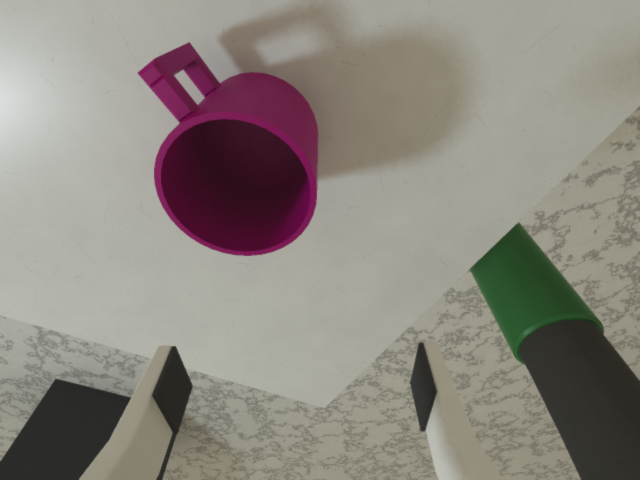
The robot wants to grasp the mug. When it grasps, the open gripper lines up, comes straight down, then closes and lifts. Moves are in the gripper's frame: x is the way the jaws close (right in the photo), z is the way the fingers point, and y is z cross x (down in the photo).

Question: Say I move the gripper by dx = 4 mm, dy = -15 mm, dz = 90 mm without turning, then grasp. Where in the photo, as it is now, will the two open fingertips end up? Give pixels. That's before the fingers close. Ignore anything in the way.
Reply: (240, 194) and (389, 191)

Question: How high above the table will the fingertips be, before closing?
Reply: 96 mm

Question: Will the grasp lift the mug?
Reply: No
